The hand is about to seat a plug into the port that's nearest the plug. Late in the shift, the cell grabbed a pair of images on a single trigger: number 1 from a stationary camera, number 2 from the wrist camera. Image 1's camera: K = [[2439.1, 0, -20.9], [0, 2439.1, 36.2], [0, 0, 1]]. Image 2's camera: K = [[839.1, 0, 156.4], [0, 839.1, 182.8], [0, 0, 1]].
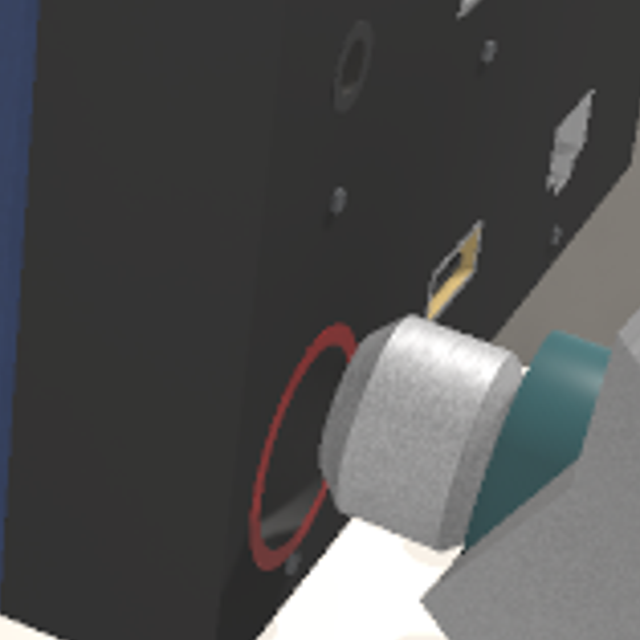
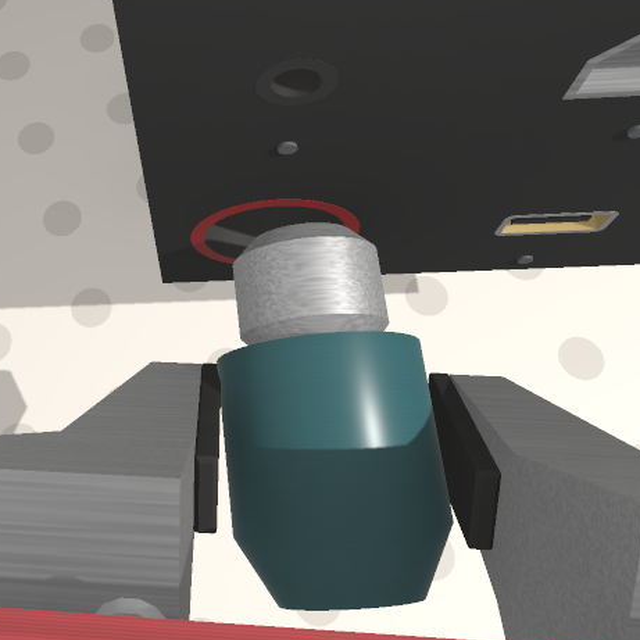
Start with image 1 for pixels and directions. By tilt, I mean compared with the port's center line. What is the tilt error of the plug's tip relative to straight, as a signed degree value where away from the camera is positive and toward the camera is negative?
-5°

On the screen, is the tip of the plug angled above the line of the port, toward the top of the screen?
Yes

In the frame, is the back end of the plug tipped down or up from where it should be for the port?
down

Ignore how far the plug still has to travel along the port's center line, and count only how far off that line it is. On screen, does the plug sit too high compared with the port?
Yes

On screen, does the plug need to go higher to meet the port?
No
